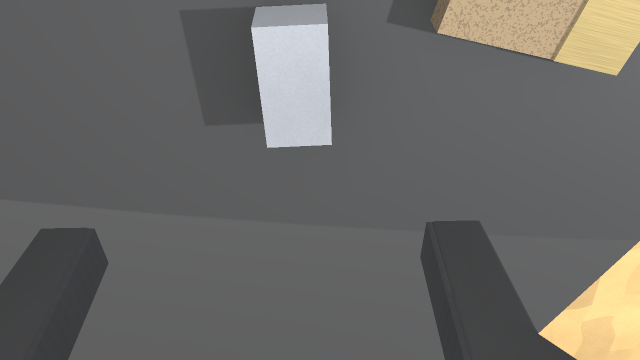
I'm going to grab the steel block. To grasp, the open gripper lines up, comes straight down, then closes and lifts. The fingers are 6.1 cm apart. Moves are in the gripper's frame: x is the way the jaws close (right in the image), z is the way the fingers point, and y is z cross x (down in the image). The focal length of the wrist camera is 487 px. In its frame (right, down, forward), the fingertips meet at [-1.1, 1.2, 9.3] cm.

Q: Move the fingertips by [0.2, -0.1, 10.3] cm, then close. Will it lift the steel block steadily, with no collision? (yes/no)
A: yes
